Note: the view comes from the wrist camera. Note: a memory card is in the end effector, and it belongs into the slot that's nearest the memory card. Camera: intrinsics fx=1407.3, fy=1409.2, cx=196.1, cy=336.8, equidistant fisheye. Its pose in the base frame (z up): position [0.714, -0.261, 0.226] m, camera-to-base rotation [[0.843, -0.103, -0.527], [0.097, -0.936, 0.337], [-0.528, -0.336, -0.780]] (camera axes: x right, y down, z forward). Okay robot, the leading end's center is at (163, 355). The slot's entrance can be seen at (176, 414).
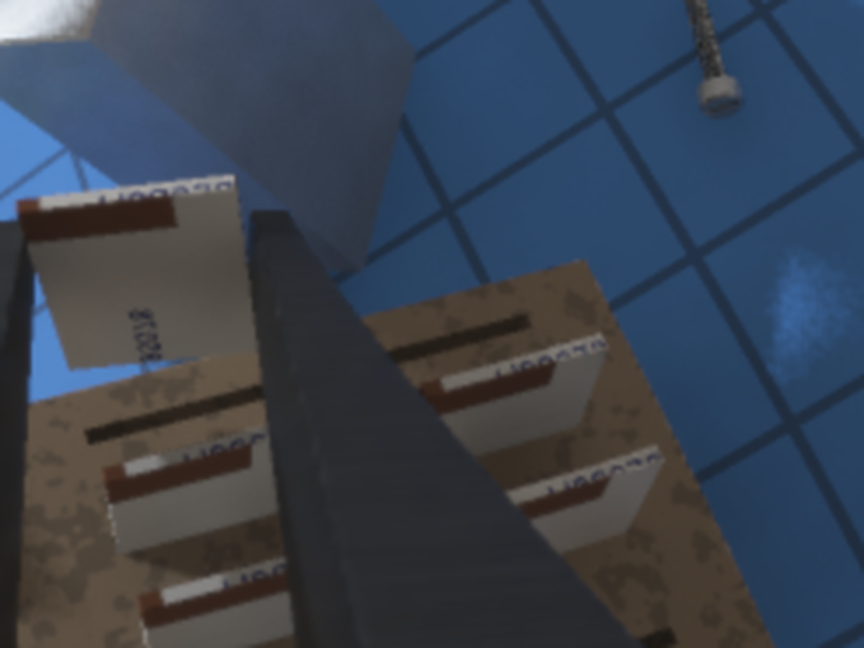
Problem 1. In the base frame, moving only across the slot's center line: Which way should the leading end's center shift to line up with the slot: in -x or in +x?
+x
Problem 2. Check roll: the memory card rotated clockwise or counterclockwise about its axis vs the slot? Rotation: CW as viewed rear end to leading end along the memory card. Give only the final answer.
Clockwise
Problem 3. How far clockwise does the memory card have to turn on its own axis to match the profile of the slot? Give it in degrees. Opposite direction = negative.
-13
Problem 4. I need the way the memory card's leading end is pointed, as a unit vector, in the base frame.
[-0.40, -0.23, -0.89]
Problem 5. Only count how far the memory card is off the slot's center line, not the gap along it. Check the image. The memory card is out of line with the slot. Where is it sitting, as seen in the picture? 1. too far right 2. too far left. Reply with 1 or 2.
2
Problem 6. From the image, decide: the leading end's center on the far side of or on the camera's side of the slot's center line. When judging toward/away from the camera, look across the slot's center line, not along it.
Far side
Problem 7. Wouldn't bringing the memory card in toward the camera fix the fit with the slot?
Yes
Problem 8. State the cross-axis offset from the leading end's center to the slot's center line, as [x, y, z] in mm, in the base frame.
[1.7, -3.1, -0.1]
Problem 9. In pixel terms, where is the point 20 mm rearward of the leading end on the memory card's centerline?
(140, 259)
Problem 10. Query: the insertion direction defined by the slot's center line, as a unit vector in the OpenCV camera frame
[0.03, 0.54, 0.84]
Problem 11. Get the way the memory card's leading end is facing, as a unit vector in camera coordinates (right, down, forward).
[0.11, 0.55, 0.83]
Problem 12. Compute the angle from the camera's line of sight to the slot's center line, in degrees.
30
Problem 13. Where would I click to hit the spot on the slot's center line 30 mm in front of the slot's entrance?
(163, 281)
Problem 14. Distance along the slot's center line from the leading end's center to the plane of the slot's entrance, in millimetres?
9 mm
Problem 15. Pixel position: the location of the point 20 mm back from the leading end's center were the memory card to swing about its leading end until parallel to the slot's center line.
(153, 262)
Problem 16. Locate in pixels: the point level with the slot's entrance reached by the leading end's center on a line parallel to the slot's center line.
(167, 392)
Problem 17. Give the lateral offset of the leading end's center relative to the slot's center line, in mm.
4
